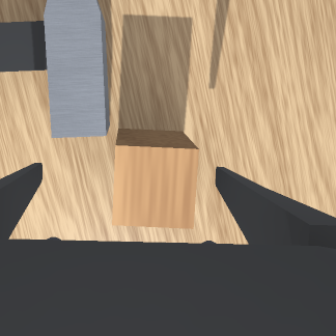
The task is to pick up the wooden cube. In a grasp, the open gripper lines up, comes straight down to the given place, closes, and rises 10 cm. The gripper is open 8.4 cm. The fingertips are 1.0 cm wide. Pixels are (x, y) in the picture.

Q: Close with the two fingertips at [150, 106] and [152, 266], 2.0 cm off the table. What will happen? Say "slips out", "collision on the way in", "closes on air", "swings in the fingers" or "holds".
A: holds
